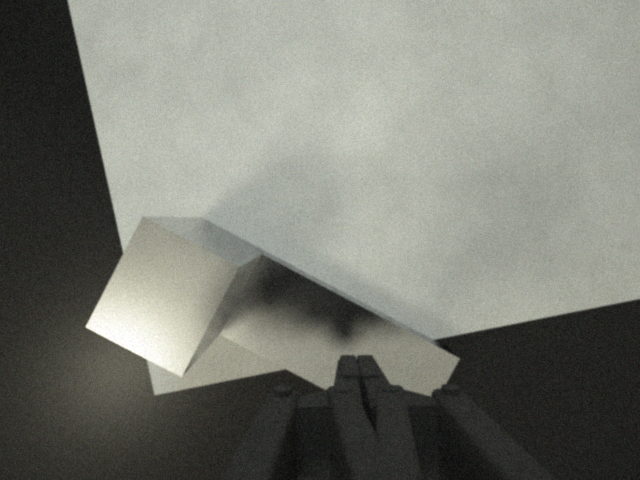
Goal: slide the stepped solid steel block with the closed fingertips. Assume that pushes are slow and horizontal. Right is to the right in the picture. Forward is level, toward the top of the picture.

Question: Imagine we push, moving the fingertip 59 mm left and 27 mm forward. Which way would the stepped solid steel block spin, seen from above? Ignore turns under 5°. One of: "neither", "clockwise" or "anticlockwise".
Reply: neither

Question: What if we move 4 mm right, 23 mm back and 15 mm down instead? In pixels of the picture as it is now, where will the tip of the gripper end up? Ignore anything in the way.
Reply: (364, 433)

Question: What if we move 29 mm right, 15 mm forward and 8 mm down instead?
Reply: (441, 334)
